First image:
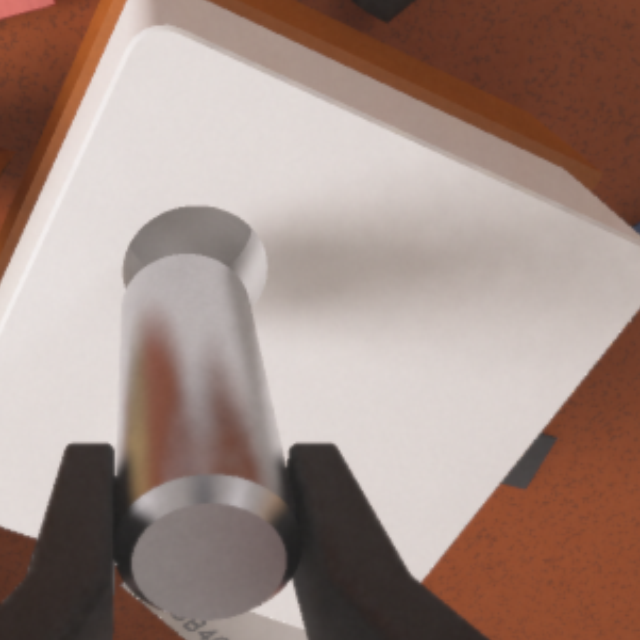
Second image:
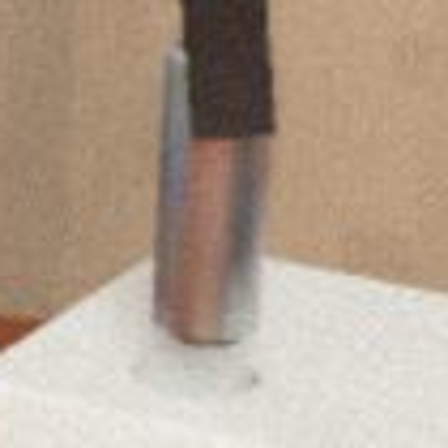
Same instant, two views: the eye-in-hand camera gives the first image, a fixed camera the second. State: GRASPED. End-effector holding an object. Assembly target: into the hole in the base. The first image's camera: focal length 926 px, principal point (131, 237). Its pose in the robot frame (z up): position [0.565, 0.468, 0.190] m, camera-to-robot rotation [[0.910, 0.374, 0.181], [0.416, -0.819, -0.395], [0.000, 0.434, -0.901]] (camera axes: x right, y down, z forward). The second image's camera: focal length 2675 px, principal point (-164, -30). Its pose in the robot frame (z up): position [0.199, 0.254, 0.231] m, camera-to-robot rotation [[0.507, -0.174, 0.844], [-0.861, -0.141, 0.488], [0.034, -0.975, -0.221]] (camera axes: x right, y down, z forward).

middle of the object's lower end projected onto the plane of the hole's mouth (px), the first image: (181, 277)
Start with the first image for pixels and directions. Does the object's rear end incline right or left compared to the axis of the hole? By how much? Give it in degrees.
0°
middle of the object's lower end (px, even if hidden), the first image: (184, 305)
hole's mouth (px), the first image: (194, 271)
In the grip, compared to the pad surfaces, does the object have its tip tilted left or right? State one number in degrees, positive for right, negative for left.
0
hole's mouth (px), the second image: (195, 374)
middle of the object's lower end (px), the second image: (204, 331)
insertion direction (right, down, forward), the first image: [0.00, -0.43, 0.90]
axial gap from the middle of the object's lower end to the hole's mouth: 8.5 mm
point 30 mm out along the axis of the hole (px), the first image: (210, 387)
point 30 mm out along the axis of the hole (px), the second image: (206, 203)
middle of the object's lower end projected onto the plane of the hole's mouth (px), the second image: (201, 379)
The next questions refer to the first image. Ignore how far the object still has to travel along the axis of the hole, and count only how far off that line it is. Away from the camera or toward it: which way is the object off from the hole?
away
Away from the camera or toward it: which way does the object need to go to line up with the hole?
toward
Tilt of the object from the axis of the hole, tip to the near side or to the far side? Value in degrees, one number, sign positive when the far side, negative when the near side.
1
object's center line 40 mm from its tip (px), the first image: (202, 496)
